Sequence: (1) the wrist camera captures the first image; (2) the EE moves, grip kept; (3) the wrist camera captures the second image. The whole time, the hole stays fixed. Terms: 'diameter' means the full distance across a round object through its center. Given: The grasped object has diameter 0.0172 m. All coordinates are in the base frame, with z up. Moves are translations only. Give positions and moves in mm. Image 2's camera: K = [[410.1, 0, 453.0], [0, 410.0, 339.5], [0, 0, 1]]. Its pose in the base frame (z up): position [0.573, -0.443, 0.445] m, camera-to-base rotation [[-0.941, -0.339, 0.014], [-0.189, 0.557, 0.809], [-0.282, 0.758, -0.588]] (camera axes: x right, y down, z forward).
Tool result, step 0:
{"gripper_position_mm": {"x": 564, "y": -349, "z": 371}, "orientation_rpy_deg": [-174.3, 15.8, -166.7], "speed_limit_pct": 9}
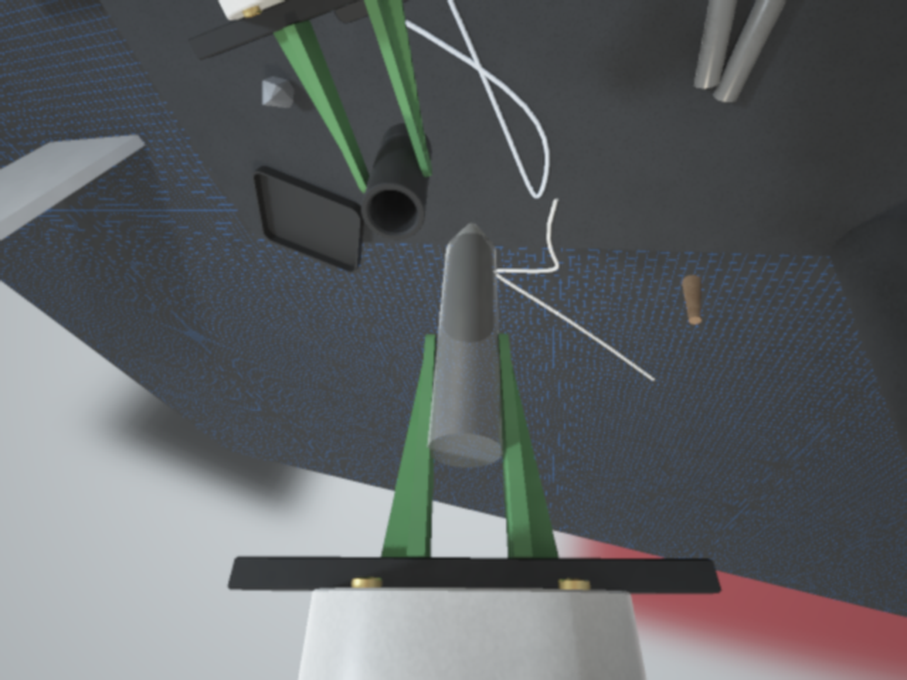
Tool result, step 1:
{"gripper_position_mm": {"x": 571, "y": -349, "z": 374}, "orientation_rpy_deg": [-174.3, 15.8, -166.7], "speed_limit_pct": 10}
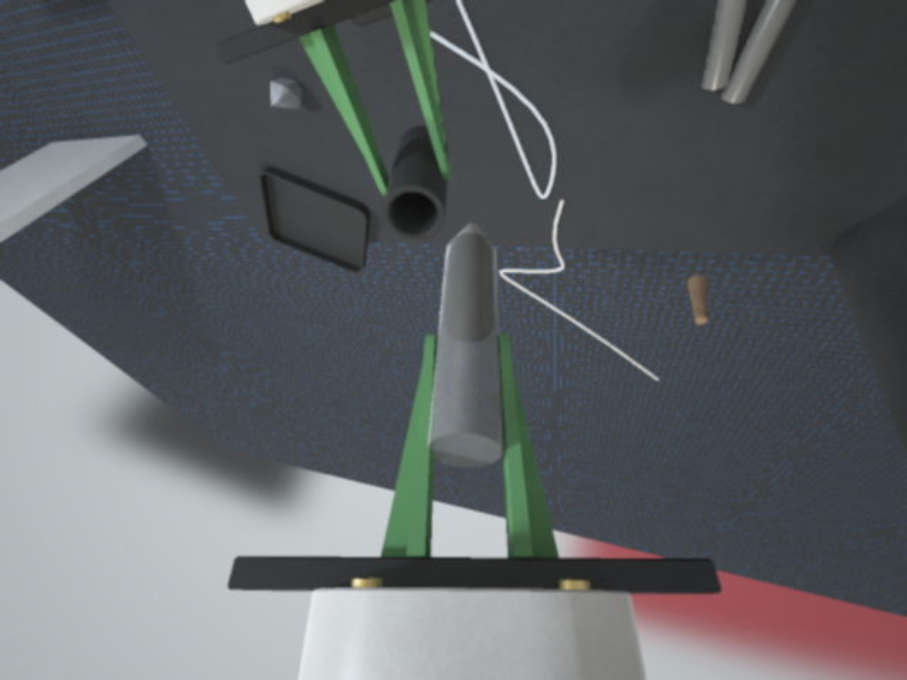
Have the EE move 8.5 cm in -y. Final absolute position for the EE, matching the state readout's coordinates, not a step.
{"x": 571, "y": -434, "z": 374}
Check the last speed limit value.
10%
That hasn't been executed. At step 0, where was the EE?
{"x": 564, "y": -349, "z": 371}
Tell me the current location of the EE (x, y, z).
{"x": 571, "y": -349, "z": 374}
